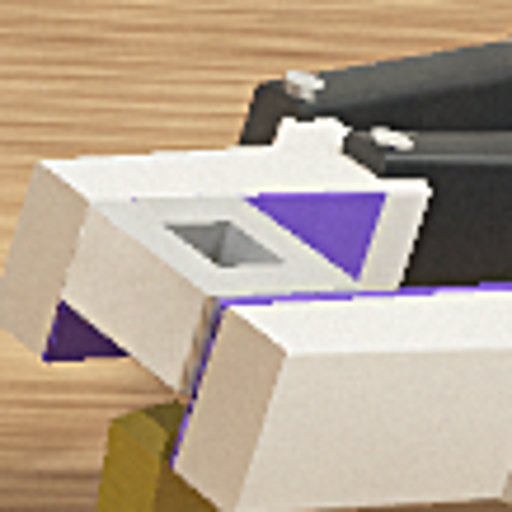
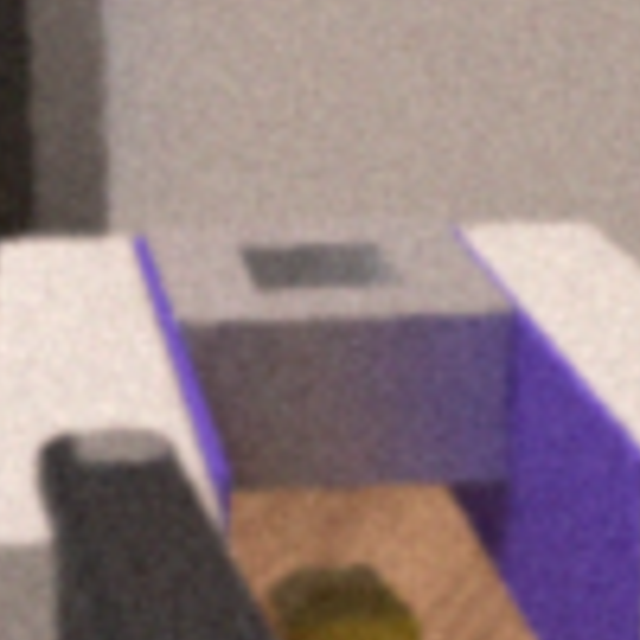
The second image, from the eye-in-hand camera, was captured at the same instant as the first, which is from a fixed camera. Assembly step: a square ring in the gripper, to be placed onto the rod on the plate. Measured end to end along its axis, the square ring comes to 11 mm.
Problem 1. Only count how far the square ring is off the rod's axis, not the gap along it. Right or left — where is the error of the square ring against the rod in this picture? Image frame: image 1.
Right

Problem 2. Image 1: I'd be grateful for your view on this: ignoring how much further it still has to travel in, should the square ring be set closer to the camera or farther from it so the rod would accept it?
farther

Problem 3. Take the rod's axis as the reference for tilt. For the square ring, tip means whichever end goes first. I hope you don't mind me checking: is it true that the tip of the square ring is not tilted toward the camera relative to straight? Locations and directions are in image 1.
No

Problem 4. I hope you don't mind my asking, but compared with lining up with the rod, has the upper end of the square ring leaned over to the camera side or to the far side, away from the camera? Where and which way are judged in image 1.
Far side

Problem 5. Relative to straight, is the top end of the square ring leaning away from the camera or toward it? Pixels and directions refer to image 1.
It leans 7 degrees away from the camera.

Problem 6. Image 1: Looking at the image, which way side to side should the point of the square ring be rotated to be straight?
Right

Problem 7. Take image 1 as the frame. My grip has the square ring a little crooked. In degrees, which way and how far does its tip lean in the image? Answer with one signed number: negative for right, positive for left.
7°
